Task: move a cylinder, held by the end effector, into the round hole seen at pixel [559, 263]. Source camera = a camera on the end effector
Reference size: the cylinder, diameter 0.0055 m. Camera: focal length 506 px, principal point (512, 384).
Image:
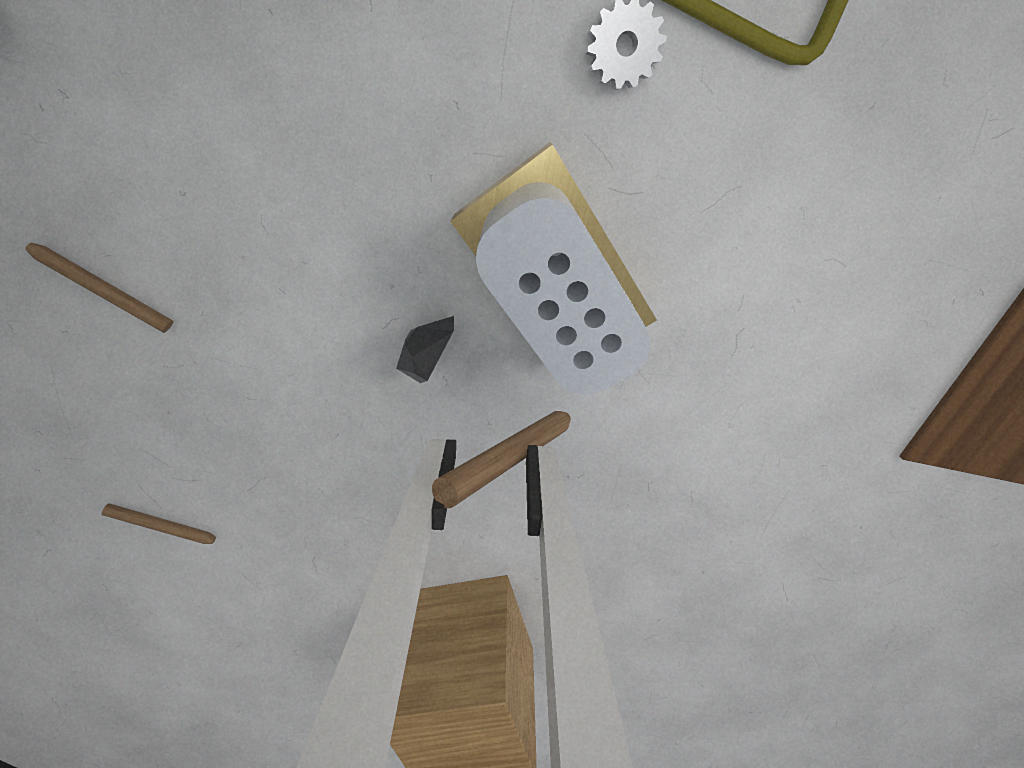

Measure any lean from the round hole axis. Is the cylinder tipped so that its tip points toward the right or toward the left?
Its tip points toward the right.

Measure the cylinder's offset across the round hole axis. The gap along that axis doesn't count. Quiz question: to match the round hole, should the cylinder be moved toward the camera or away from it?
Toward it

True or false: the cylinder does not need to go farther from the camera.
True

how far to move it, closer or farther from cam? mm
closer, 31.2 mm

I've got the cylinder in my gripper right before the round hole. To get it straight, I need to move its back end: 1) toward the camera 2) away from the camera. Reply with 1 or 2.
2

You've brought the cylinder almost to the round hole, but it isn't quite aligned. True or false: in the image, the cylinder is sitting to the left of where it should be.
True
